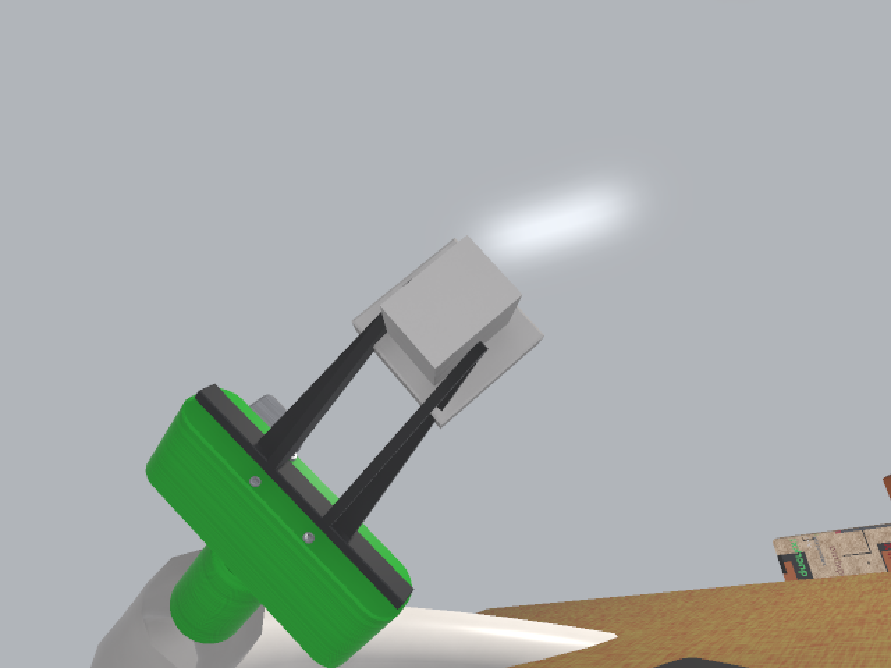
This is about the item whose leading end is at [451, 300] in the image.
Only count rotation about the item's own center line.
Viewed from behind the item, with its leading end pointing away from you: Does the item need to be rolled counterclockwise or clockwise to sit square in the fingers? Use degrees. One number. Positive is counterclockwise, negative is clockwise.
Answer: -5
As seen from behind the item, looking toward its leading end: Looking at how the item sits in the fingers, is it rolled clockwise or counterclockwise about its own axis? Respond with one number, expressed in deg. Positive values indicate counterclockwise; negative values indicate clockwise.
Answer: 5
